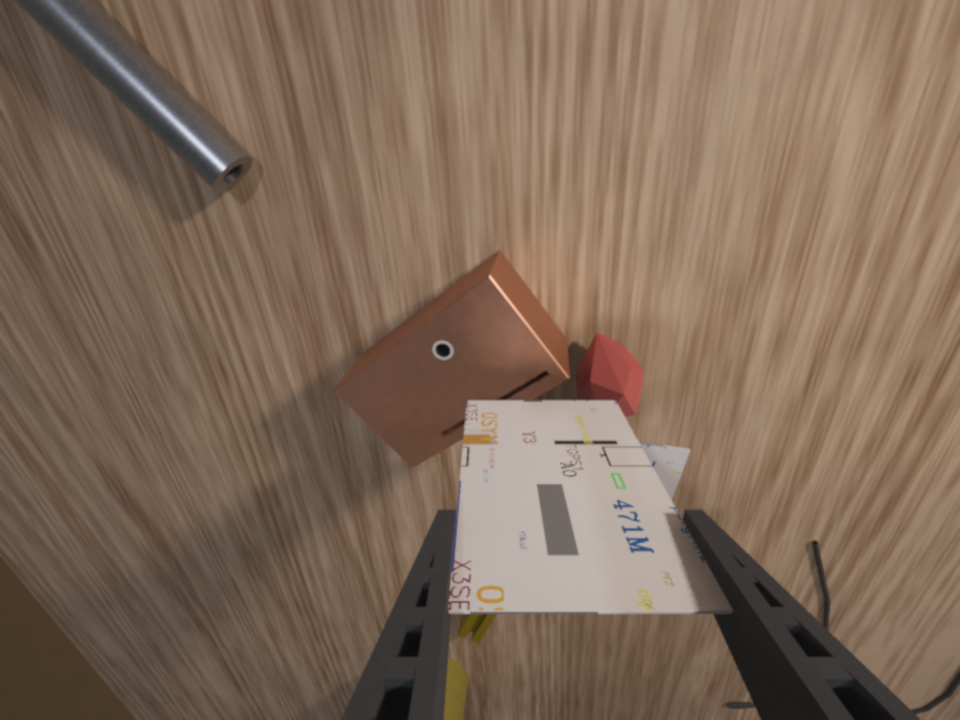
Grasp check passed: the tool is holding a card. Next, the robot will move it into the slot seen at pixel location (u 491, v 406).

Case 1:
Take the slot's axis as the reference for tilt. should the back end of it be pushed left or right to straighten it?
left
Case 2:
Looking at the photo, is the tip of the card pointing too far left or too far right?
It's pointing too far left.
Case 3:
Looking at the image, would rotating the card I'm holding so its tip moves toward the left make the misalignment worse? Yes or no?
Yes
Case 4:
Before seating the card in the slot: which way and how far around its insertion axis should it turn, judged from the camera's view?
counterclockwise 38°
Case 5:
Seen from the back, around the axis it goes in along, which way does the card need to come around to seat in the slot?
Counterclockwise
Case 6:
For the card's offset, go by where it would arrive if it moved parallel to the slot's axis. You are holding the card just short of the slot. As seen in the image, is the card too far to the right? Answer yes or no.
Yes
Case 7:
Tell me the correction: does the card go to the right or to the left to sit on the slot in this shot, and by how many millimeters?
To the left, 18.6 millimeters
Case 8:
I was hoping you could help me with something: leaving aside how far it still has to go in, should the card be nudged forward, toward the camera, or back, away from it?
back
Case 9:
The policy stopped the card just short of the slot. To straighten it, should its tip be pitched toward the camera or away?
Its tip should be pitched toward the camera.
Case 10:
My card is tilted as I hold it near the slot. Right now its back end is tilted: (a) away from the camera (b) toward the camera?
b
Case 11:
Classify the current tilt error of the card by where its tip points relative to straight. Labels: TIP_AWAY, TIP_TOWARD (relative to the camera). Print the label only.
TIP_AWAY
